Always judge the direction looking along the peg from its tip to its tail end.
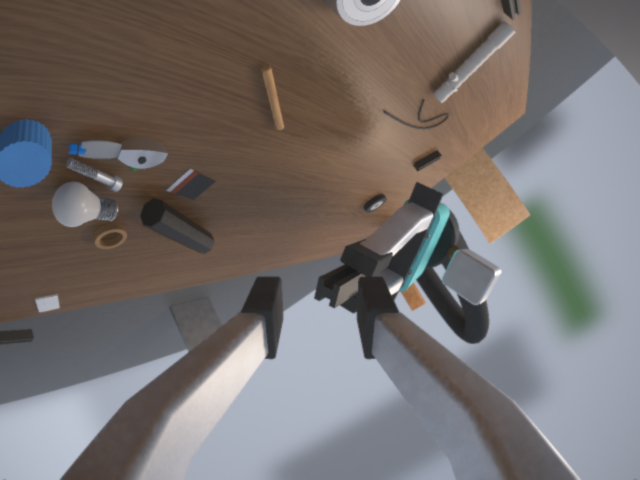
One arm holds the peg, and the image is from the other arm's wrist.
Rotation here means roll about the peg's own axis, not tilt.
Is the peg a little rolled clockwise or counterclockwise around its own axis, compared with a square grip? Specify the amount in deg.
8° counterclockwise
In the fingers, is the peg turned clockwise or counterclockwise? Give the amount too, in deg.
8° counterclockwise
